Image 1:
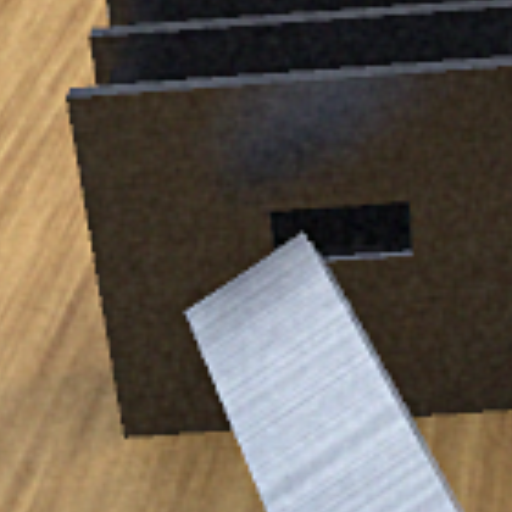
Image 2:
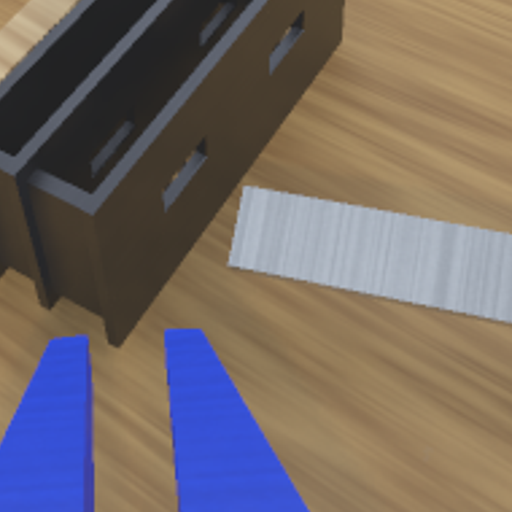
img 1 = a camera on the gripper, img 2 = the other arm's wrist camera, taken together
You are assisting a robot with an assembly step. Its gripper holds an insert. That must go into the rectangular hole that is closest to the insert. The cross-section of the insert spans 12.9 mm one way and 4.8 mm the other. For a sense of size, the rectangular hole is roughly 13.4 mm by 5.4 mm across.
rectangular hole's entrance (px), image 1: [340, 233]
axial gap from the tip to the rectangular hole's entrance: 14 mm
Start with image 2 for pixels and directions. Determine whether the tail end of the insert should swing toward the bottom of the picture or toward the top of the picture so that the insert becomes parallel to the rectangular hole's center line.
down
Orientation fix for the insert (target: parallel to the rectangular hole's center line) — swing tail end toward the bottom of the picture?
yes
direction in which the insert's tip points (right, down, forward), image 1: [-0.32, -0.40, 0.86]
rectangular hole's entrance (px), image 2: [185, 172]
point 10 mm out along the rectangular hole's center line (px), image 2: [237, 196]
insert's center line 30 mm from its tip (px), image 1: [340, 462]
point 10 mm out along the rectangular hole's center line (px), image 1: [336, 283]
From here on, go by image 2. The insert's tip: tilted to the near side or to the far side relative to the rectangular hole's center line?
near side
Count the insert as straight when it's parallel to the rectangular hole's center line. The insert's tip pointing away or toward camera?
toward
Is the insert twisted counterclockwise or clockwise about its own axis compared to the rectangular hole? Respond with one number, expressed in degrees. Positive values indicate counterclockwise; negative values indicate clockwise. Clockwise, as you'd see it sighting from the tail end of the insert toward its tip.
25
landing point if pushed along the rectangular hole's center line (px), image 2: [163, 192]
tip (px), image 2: [237, 227]
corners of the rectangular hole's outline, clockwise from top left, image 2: [205, 136], [206, 156], [165, 210], [163, 190]
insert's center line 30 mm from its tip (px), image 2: [431, 265]
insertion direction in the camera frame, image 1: [-0.03, -0.44, 0.90]
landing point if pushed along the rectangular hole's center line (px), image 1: [268, 218]
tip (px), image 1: [258, 290]
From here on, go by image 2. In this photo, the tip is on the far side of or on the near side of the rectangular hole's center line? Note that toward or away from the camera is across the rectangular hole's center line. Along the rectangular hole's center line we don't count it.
near side
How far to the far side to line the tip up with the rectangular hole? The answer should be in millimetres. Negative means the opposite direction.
5
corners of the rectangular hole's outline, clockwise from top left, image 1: [268, 213], [406, 203], [411, 252], [274, 262]
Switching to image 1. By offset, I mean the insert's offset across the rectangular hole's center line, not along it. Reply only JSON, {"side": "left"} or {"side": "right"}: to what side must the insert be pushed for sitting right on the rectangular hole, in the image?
{"side": "right"}
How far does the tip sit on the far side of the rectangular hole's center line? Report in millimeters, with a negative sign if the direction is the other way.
-1
